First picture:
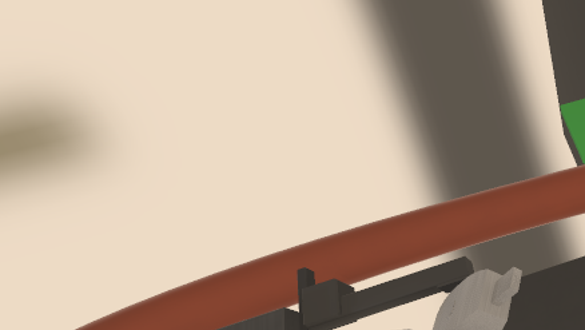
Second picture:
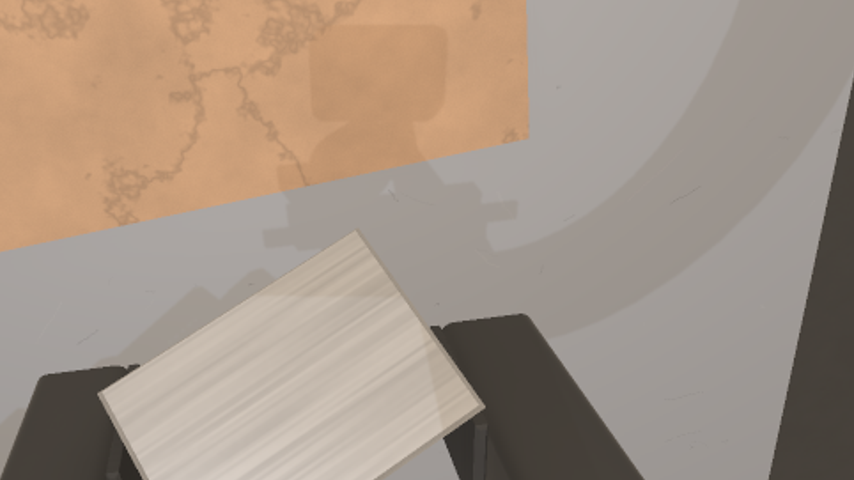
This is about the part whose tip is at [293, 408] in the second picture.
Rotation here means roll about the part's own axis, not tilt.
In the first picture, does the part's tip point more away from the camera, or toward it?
Toward

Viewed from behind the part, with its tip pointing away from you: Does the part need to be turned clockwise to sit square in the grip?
Yes

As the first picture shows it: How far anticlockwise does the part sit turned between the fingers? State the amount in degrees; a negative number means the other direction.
-26
